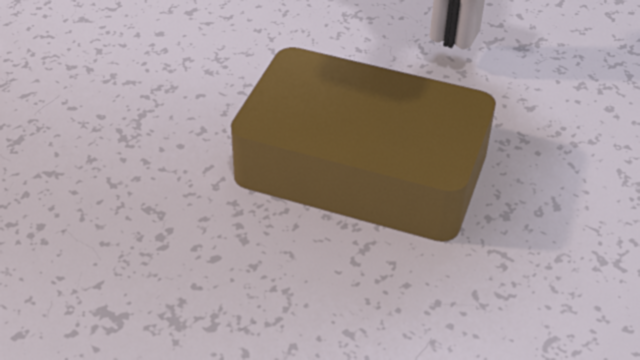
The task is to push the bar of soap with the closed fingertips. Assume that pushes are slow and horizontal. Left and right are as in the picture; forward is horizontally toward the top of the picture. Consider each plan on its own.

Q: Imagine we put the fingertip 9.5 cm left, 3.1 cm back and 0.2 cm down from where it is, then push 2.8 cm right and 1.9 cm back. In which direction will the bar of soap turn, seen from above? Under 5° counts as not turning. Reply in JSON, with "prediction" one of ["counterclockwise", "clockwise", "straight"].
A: {"prediction": "straight"}

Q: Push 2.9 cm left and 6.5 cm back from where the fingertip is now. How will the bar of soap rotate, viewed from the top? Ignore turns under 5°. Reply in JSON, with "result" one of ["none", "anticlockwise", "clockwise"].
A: {"result": "clockwise"}

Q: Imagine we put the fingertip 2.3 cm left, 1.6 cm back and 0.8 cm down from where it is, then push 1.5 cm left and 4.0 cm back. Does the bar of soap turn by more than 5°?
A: No

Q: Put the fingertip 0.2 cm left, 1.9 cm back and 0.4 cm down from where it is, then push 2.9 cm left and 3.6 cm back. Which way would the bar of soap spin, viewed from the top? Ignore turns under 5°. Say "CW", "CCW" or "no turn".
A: no turn

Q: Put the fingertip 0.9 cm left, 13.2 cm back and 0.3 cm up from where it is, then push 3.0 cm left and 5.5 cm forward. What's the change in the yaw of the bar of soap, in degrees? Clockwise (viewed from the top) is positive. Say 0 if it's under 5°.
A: -15

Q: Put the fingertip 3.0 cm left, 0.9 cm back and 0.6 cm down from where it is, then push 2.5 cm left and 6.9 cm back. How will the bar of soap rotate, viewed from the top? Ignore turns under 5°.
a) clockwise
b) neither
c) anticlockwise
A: c

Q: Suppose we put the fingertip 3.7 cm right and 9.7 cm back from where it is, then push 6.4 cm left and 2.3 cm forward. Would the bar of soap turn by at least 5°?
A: No

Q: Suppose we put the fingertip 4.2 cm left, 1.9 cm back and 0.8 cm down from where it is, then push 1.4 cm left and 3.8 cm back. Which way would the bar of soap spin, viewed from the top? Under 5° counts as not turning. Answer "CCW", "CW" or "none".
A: CCW

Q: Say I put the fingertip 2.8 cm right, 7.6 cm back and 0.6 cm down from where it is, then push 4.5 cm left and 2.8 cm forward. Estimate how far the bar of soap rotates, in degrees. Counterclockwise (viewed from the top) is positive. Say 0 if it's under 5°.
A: 22

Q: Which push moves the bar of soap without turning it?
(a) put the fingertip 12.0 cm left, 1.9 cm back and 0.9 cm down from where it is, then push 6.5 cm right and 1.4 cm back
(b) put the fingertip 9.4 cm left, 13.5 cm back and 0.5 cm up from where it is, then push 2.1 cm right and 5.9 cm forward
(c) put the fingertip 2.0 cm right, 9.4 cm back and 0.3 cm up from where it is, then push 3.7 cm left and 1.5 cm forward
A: (c)
